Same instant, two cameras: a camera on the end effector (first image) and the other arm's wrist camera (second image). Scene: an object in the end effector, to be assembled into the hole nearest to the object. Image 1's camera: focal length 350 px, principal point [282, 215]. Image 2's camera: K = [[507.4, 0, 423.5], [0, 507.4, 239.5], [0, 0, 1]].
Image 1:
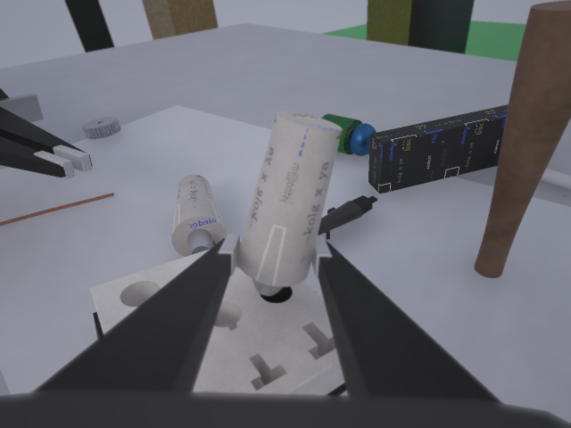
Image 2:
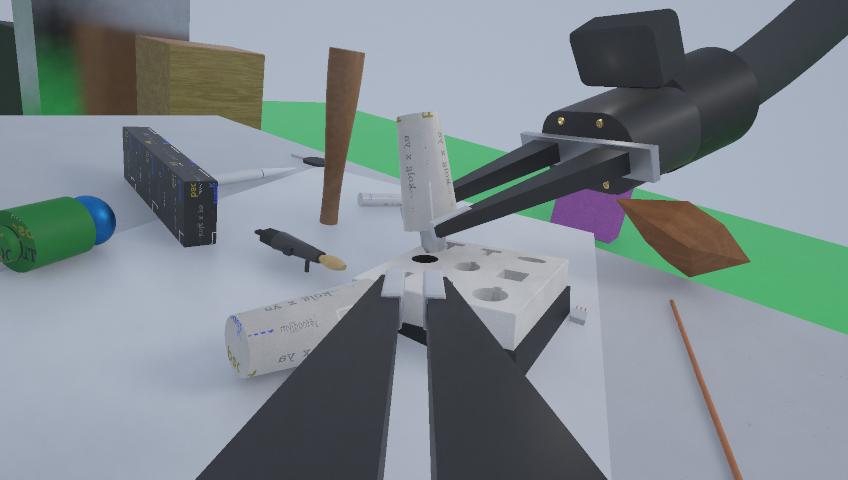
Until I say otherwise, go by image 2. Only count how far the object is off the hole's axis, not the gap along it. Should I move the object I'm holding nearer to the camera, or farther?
I should move it farther.

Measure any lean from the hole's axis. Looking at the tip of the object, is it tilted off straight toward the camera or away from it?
Toward

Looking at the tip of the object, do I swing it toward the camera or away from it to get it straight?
Away

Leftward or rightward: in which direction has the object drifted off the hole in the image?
Rightward

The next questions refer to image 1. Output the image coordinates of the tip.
[266, 288]

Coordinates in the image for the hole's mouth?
[275, 291]

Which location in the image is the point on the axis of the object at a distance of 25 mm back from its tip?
[278, 241]

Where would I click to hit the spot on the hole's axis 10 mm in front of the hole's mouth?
[276, 274]

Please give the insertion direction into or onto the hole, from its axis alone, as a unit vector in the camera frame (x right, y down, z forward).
[-0.04, 0.87, 0.50]

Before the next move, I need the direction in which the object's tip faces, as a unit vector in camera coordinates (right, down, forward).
[-0.22, 0.88, 0.43]

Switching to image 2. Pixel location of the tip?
[434, 251]

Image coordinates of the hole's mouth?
[424, 258]

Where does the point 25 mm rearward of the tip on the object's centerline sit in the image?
[429, 207]

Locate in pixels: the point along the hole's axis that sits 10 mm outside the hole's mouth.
[425, 242]

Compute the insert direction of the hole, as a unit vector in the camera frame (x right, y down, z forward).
[-0.02, 0.96, 0.27]

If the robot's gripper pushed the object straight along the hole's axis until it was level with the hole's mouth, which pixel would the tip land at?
[434, 260]

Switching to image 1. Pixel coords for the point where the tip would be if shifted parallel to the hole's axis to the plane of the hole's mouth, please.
[266, 297]
